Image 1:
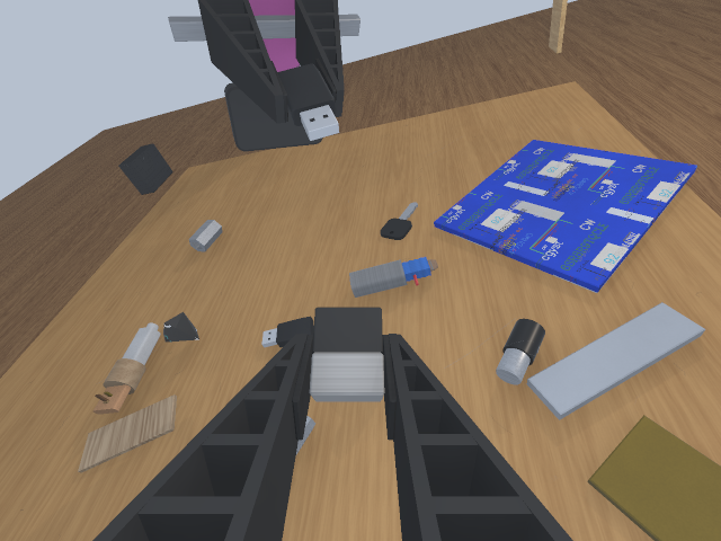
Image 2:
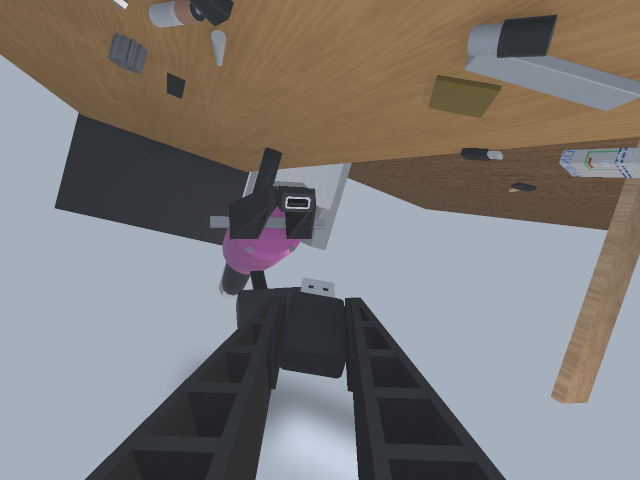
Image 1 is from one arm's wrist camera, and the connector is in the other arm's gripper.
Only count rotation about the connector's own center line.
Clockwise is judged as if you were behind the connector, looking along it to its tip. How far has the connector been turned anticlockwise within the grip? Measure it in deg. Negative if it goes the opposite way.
-11

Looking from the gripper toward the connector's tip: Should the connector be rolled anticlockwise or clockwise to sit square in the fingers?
anticlockwise
